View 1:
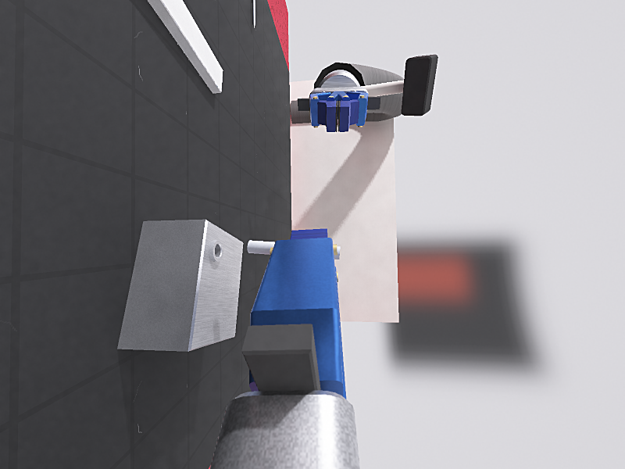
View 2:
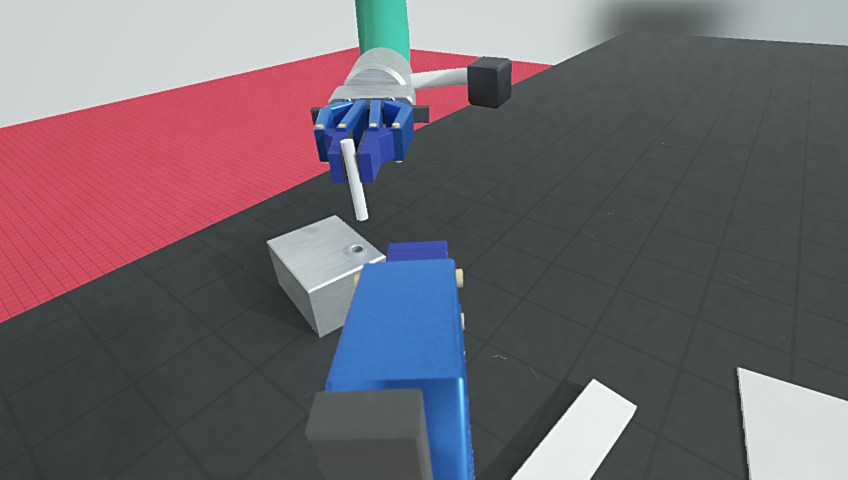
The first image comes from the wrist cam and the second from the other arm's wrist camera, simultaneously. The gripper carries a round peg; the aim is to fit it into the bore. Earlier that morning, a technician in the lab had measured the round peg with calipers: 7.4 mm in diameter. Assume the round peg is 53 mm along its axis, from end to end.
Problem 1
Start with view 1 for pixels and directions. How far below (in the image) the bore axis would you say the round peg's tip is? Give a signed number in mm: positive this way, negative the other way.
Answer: -2

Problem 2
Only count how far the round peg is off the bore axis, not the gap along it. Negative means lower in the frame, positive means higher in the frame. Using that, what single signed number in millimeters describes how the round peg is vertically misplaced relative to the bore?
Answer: +2 mm

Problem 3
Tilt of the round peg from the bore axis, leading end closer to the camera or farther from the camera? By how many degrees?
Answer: closer, 1°

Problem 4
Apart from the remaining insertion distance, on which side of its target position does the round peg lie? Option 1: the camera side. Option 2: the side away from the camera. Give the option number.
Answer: 1
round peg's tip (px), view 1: [249, 246]
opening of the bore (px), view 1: [218, 250]
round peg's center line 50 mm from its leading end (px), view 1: [335, 252]
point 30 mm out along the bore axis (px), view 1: [265, 250]
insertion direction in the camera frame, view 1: [-0.99, 0.02, 0.11]
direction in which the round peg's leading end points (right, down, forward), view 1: [-0.99, -0.06, 0.11]
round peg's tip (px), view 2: [362, 217]
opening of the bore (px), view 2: [357, 248]
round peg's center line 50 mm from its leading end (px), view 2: [347, 145]
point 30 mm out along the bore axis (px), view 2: [351, 211]
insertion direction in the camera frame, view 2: [0.03, 0.82, 0.57]
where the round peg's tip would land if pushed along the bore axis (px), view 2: [366, 245]
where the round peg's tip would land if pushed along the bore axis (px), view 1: [213, 247]

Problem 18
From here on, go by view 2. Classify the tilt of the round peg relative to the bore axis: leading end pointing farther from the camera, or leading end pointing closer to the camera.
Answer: closer

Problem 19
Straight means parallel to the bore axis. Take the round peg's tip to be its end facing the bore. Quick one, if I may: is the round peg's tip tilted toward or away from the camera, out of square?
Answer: Toward
